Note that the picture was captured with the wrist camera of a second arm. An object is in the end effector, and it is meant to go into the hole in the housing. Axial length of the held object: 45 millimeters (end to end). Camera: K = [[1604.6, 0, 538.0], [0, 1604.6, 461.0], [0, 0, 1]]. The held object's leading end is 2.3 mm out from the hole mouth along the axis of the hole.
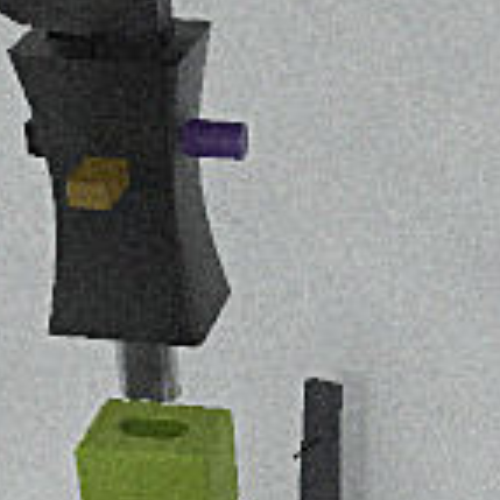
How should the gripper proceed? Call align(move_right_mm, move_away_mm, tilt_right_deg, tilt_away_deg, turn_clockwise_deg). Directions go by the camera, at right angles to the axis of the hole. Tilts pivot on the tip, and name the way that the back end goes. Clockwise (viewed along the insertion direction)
align(0.0, 0.1, 0, 0, 0)

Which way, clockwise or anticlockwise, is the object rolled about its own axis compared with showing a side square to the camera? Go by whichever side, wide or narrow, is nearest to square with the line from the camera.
Clockwise

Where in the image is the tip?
(150, 394)

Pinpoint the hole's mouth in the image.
(154, 426)

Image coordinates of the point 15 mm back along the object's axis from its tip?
(125, 154)

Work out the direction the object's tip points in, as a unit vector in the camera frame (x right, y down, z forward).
[-0.04, 0.83, 0.56]

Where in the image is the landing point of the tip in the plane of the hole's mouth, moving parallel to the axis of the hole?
(154, 427)
